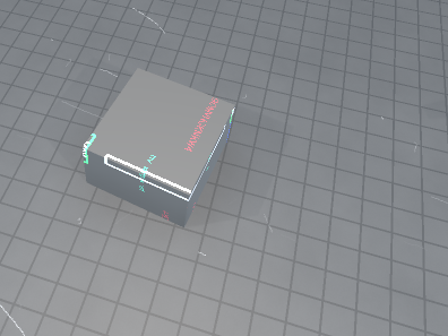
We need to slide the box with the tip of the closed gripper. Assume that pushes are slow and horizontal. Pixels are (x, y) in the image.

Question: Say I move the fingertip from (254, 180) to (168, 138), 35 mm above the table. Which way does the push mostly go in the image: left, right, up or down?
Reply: left

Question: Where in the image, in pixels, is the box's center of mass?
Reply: (159, 144)

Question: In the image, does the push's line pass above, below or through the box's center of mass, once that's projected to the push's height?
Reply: Through it

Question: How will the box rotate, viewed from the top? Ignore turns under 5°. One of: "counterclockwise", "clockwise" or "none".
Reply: none
